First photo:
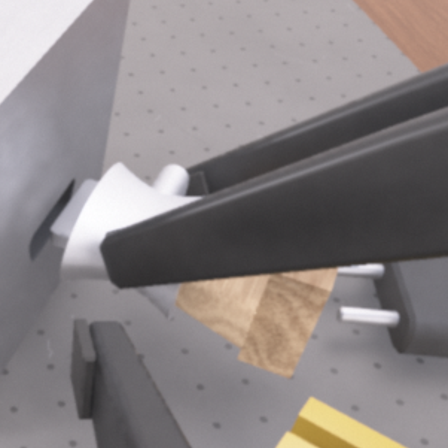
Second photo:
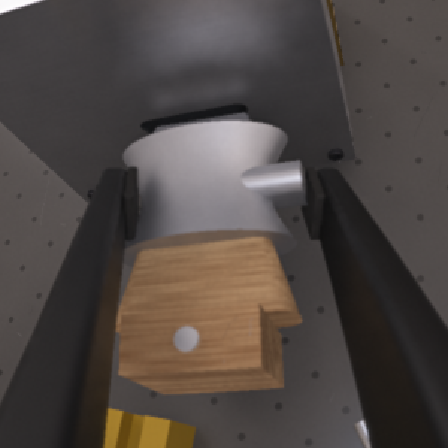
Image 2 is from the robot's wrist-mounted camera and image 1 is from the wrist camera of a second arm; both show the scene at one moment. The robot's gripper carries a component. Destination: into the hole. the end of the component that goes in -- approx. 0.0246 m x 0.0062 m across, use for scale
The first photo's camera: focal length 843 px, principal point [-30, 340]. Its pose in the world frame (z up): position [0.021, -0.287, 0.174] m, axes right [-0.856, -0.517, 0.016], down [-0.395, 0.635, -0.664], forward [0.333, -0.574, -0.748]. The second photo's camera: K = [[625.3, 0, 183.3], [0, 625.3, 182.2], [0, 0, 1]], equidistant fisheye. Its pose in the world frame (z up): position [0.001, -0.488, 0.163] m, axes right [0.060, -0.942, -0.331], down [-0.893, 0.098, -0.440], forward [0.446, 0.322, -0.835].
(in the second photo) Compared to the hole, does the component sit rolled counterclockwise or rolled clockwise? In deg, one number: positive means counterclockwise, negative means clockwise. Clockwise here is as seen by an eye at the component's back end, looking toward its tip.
-2
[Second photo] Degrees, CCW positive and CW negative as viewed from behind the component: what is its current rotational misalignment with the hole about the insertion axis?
-2°
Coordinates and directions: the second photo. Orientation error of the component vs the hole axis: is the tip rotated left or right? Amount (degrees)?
0°
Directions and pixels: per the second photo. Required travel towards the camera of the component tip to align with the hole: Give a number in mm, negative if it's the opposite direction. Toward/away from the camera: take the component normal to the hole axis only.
-3.1
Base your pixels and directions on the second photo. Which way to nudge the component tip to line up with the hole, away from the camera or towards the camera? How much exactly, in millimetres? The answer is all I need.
Away, 3.1 mm
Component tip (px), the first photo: [67, 212]
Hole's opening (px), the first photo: [52, 221]
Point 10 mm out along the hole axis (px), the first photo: [88, 234]
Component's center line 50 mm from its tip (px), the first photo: [262, 278]
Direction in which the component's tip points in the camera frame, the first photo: [-0.89, -0.35, 0.30]
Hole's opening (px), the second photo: [196, 123]
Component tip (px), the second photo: [203, 126]
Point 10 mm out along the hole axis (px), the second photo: [196, 156]
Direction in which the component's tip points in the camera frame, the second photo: [0.00, -0.88, 0.47]
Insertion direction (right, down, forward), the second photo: [0.00, -0.88, 0.47]
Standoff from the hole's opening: 3.0 mm
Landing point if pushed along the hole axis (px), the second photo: [203, 116]
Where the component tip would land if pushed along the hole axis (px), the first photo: [56, 208]
